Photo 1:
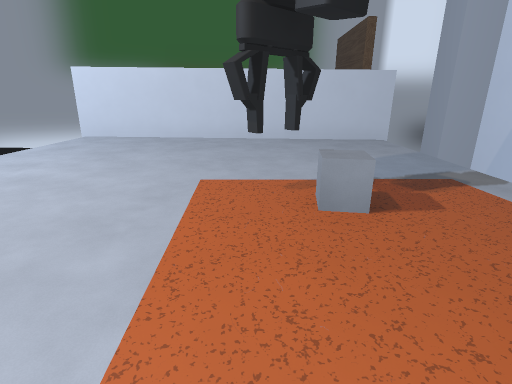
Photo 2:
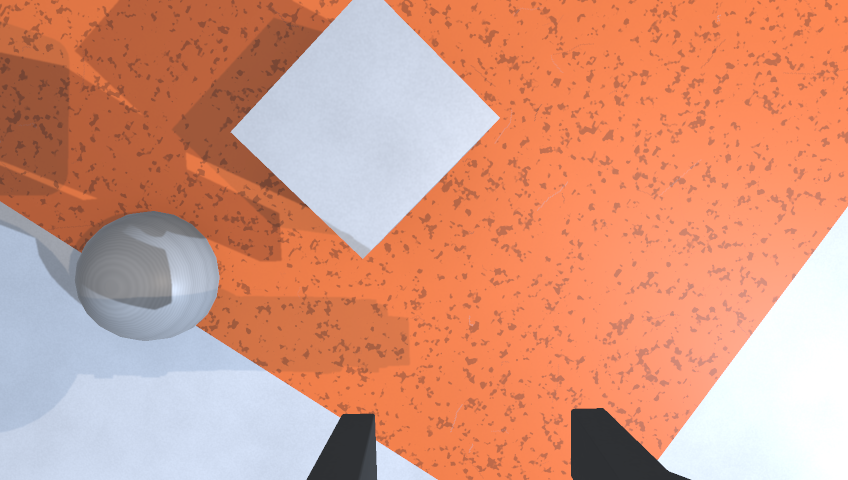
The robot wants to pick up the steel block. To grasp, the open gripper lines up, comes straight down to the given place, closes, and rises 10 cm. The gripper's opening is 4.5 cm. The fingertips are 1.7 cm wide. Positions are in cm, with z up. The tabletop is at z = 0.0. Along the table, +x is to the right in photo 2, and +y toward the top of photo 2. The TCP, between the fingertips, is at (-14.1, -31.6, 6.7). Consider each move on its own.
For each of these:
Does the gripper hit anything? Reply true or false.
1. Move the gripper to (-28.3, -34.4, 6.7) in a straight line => false
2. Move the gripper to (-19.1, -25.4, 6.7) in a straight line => false
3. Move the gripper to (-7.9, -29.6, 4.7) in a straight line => false
